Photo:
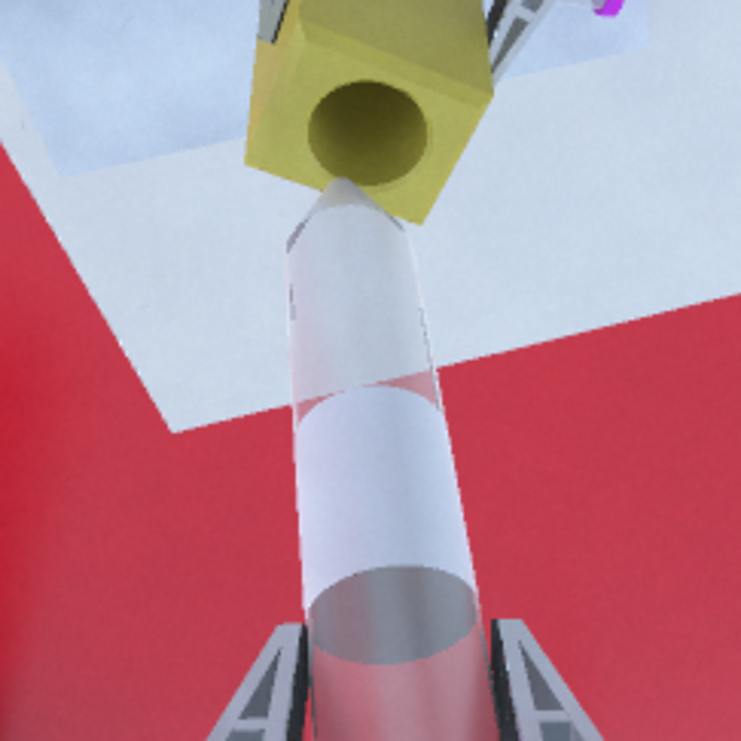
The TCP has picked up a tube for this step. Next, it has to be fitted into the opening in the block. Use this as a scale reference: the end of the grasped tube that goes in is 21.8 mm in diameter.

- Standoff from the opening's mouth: 18 mm
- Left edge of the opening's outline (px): (307, 137)
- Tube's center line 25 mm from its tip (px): (351, 282)
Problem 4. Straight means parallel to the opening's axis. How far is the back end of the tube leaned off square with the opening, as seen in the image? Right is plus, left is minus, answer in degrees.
4.8°
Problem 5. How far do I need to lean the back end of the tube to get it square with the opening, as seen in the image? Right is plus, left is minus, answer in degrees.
-4.8°
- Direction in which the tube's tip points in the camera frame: [-0.12, -0.78, 0.62]
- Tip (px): (340, 191)
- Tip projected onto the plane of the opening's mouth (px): (342, 129)
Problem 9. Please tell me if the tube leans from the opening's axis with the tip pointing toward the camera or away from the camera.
Away
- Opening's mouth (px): (367, 139)
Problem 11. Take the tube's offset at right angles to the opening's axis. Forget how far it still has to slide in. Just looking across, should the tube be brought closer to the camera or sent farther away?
farther away
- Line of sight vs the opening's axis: 35.0°
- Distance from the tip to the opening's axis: 5 mm
